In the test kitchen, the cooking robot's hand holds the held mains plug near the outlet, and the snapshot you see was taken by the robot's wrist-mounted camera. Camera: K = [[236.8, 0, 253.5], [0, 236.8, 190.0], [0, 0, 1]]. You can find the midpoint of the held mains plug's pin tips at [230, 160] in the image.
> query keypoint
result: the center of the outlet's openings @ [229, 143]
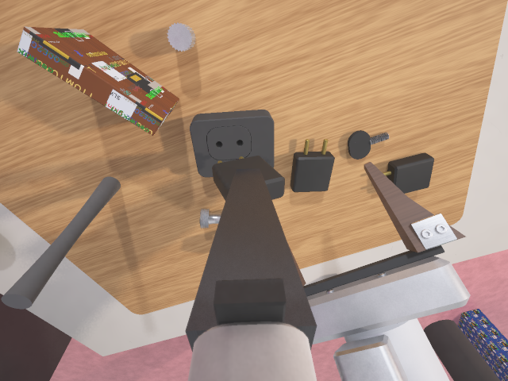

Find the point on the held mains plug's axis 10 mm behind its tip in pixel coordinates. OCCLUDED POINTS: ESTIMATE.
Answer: [234, 165]

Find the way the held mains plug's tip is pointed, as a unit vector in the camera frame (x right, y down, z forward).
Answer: [-0.40, -0.48, 0.78]

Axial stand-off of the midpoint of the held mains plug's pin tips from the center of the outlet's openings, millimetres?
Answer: 23 mm

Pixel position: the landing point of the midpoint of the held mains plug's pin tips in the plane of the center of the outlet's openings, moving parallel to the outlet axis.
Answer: [230, 149]

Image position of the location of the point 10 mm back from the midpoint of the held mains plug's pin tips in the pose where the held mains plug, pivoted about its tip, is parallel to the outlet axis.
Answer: [230, 165]

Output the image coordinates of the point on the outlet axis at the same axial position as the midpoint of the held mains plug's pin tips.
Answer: [229, 154]

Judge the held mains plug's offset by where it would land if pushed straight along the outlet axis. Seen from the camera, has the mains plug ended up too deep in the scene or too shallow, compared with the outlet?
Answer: Too deep

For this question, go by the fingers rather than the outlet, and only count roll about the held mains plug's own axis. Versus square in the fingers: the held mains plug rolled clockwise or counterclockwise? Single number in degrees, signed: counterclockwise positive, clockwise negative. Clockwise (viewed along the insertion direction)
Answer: -0.2

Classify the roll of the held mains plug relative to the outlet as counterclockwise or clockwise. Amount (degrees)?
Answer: 1.7° clockwise

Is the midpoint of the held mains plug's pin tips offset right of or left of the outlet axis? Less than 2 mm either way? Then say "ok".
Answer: ok

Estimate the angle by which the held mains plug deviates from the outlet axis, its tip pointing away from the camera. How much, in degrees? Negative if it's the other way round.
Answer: 2.2

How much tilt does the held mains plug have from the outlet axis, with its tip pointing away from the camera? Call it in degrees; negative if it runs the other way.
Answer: 2.2

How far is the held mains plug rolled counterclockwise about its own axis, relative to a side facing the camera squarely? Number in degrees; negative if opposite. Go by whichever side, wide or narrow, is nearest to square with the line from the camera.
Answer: -32.1

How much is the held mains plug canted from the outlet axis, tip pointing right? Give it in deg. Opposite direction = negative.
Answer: -18.6

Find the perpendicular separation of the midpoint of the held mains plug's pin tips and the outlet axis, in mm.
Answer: 6
